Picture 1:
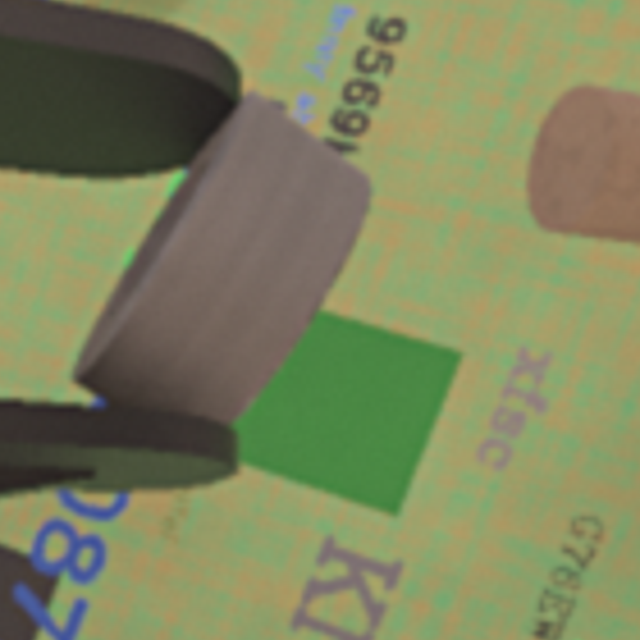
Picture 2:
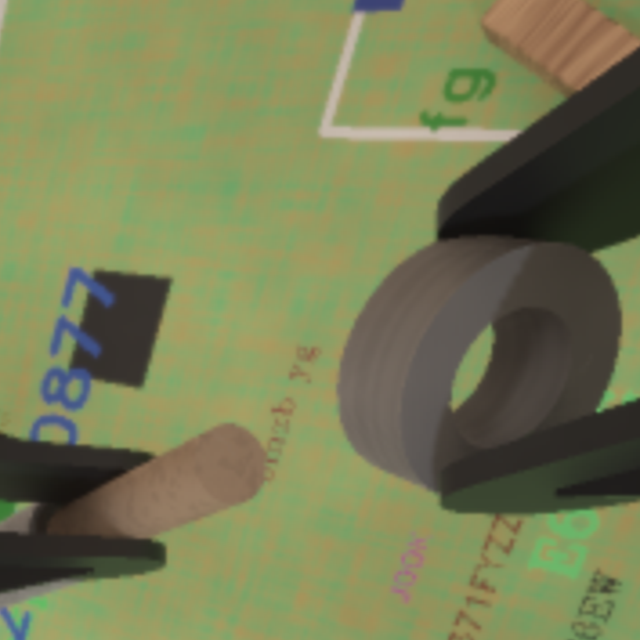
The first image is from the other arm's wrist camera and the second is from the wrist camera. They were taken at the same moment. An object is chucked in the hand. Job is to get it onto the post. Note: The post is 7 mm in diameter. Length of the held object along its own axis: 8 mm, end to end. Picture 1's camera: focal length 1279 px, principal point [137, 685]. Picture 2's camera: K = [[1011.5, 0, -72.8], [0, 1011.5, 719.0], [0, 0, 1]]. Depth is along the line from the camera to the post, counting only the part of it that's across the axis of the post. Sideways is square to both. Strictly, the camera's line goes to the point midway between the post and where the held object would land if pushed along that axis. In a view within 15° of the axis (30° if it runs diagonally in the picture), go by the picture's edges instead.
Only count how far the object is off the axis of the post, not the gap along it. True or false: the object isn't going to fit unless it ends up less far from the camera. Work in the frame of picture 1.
True
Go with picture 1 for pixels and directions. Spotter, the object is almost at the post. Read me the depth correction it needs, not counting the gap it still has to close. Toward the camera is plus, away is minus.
+9 mm
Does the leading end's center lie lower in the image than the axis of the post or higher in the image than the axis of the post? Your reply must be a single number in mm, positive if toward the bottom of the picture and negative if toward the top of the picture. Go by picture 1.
10
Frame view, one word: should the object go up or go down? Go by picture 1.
up
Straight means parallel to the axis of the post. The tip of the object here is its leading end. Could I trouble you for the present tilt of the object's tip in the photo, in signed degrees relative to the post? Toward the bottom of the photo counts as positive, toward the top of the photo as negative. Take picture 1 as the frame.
+27°
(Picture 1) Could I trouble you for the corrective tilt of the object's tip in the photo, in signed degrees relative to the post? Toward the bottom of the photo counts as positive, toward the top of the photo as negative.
-27°
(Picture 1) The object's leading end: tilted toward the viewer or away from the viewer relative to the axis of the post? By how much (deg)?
toward, 12°
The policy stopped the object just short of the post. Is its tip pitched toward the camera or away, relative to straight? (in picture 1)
Its tip is pitched toward the camera.
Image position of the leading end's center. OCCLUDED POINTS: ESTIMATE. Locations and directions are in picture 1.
[273, 320]
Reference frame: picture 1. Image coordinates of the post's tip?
[567, 159]
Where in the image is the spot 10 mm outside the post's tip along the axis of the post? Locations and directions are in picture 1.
[390, 133]
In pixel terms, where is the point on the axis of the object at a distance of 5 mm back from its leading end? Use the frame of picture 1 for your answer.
[200, 269]
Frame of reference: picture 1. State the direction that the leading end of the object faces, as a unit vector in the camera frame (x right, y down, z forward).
[0.84, 0.49, 0.25]
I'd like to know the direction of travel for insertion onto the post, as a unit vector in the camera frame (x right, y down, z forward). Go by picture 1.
[0.95, 0.00, 0.30]
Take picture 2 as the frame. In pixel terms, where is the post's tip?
[231, 464]
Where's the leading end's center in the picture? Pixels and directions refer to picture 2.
[437, 359]
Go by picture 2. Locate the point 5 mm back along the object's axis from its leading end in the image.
[483, 372]
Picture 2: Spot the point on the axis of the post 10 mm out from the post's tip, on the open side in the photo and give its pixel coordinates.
[303, 431]
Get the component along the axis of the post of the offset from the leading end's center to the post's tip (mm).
11 mm
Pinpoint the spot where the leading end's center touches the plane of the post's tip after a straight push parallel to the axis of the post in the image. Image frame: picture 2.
[344, 403]
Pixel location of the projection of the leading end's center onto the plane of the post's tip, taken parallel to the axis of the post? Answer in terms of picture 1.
[445, 337]
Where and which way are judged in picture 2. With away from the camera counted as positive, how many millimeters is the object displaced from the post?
13 mm
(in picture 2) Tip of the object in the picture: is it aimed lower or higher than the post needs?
higher
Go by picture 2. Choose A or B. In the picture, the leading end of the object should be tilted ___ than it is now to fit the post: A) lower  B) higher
A
